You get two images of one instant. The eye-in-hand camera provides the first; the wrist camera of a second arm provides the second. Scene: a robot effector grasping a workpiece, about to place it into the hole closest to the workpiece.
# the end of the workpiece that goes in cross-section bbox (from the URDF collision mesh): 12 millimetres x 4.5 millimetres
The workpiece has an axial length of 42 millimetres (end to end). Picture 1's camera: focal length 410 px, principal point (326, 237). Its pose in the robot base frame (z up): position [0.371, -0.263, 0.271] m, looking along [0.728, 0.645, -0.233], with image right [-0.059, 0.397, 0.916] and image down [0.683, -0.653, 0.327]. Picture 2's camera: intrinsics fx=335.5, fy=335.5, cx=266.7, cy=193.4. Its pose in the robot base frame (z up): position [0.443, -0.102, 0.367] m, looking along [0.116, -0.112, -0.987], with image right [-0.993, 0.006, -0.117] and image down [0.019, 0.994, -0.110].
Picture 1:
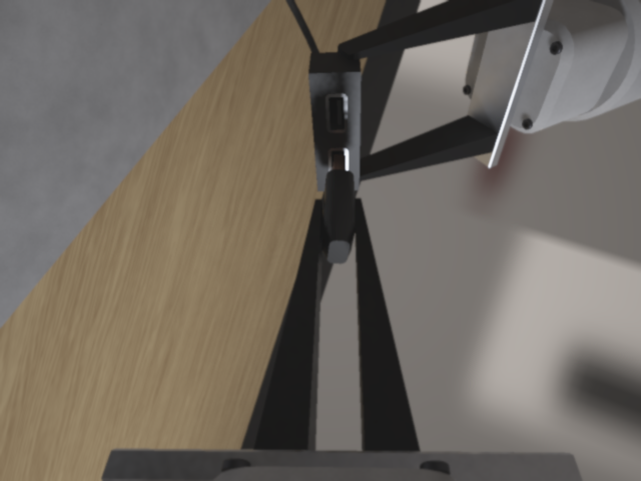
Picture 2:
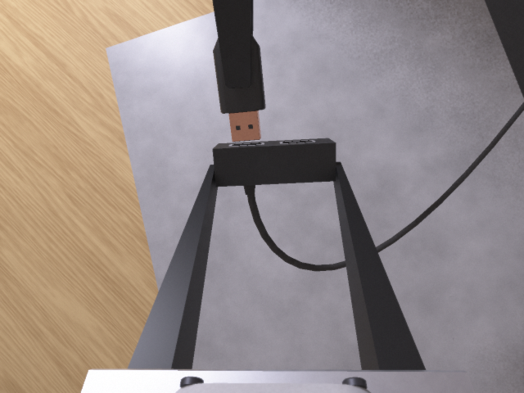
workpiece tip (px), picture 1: (338, 166)
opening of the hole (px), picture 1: (338, 164)
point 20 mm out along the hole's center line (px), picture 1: (338, 198)
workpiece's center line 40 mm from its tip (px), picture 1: (338, 247)
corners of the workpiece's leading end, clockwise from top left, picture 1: (334, 153), (346, 154), (342, 178), (331, 178)
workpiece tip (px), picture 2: (246, 140)
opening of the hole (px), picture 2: (246, 144)
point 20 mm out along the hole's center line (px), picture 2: (243, 95)
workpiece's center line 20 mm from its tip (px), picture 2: (241, 91)
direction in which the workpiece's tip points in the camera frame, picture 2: [0.10, 0.96, 0.27]
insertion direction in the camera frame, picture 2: [0.05, 0.96, 0.27]
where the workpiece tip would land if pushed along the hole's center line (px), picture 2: (247, 144)
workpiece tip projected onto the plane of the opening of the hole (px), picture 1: (338, 163)
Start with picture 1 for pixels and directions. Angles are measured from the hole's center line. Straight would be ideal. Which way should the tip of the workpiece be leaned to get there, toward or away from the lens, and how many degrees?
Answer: Away from the lens, 3°
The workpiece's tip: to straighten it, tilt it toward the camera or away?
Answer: Away, by 3°.
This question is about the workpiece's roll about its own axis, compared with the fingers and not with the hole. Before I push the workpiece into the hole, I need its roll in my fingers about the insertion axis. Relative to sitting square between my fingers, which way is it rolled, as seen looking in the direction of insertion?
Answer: Clockwise
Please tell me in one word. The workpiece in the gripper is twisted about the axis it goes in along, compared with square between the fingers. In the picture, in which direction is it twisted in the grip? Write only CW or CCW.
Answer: CW
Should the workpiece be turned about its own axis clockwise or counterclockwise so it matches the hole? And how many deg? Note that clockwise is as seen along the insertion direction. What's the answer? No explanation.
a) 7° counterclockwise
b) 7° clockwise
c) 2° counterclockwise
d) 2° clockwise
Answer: a
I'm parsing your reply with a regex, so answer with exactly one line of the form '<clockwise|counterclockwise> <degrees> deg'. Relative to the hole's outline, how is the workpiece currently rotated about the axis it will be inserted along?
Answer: clockwise 7 deg
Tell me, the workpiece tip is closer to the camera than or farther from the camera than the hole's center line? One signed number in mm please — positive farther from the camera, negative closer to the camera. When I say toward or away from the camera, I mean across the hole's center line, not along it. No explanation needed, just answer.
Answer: -0.2
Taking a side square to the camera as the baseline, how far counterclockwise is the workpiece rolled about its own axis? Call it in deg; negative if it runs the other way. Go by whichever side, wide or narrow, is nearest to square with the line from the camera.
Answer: -6
